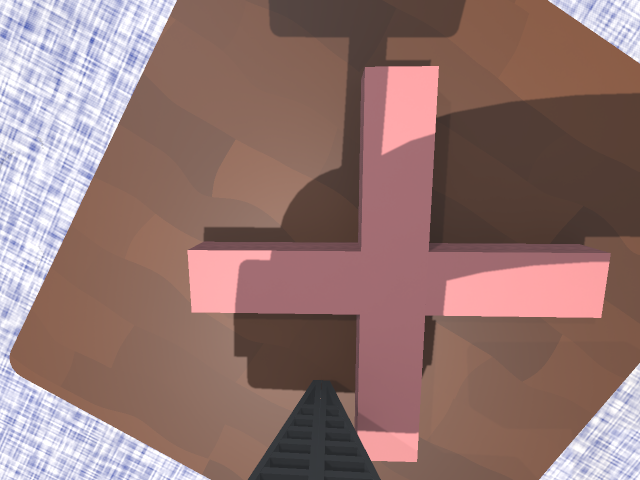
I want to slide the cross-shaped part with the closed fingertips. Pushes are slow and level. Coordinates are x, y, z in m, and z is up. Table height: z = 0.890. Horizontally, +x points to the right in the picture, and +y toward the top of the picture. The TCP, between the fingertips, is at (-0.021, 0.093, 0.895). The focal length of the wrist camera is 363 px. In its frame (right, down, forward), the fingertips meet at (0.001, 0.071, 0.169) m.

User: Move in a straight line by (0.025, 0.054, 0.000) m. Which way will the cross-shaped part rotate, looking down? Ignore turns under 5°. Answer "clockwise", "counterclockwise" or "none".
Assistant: none
